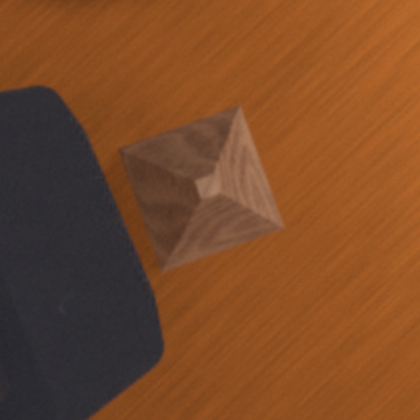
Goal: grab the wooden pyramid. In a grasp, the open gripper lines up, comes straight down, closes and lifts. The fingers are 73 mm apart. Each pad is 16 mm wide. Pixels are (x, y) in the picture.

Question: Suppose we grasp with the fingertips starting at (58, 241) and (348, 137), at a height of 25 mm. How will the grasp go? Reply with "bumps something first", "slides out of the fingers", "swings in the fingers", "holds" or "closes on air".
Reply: holds
